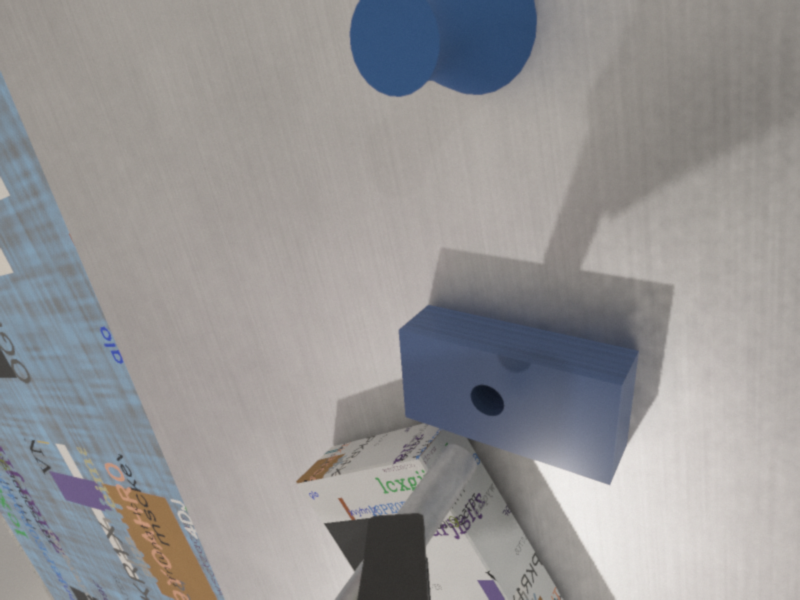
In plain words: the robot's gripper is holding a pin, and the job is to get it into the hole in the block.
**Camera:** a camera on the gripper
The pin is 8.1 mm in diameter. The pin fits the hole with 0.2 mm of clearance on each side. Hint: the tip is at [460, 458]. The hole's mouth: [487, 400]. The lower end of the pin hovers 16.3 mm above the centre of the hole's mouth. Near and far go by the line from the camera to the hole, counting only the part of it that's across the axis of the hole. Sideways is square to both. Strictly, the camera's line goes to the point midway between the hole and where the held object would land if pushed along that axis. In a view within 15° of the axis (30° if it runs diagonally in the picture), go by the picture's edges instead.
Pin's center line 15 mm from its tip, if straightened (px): [425, 505]

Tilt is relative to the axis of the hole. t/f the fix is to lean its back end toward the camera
true

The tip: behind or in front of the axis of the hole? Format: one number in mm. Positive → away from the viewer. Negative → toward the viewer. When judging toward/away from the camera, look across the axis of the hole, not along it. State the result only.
3
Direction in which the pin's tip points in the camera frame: [0.55, -0.54, 0.64]
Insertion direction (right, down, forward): [0.53, -0.41, 0.74]
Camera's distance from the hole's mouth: 14.3 cm
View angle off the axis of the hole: 43 degrees
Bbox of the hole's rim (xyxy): [470, 384, 504, 416]

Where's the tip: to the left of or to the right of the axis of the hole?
Right
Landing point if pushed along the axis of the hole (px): [491, 416]
